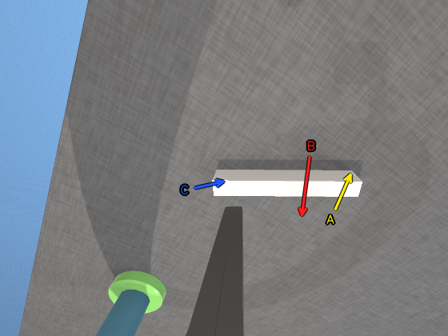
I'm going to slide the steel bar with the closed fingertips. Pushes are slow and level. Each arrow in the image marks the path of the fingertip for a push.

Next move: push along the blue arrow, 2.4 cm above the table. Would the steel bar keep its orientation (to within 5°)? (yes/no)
yes
